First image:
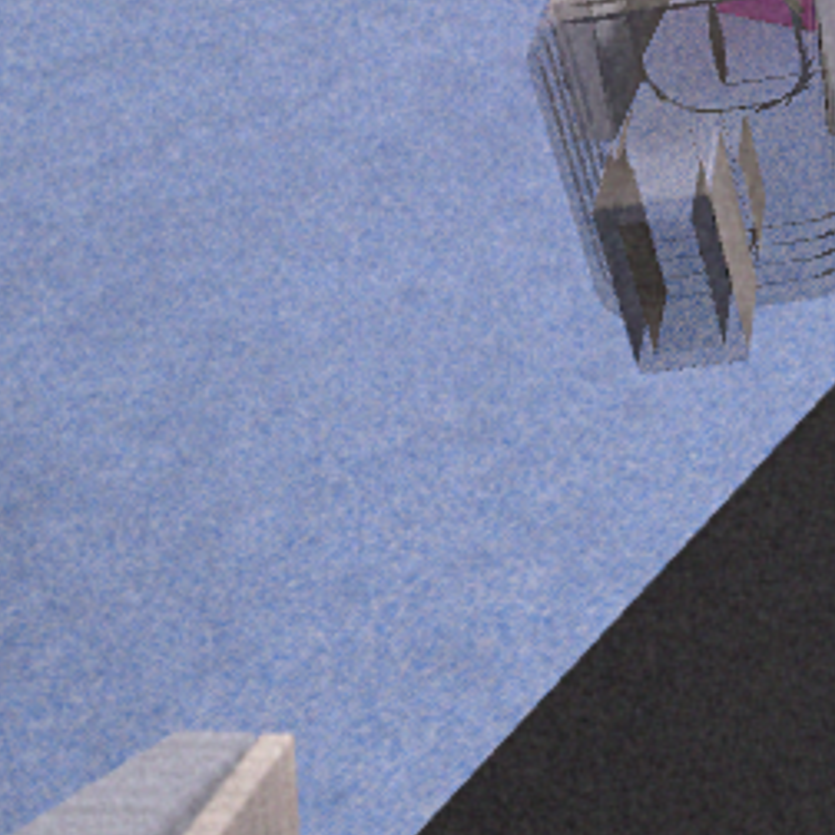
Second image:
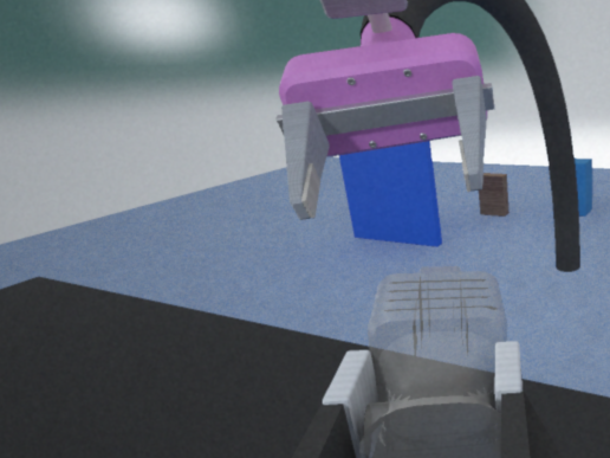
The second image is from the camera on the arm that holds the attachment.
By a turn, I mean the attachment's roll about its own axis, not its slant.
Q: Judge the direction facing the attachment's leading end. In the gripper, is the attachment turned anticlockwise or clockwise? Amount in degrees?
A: Anticlockwise, 5°
